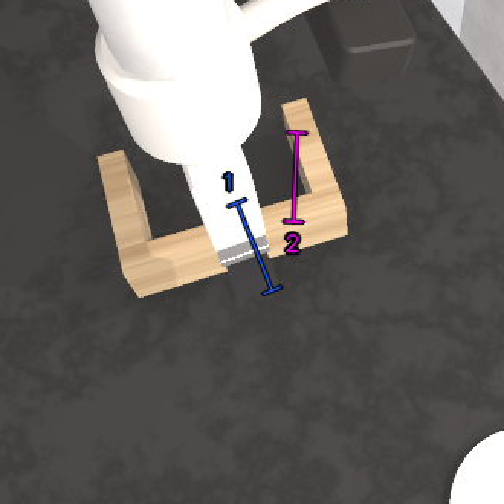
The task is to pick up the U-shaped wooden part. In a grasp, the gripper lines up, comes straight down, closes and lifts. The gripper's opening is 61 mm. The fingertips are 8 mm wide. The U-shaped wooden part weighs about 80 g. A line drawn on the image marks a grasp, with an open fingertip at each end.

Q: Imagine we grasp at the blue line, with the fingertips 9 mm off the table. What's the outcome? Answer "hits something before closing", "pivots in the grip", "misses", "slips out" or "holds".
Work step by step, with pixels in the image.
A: Open fingertips: (236, 202) and (272, 290)
Way in: clear.
The fingers overlap it by 26 mm from their tips.
Width at the pads: 15 mm
Once gripped, the pads press on it head-on.
Weight: about 80 g
Center of mass: (228, 213), 21 mm horizontally from the middle of where it's gripped
The pads can hold that.
Answer: holds
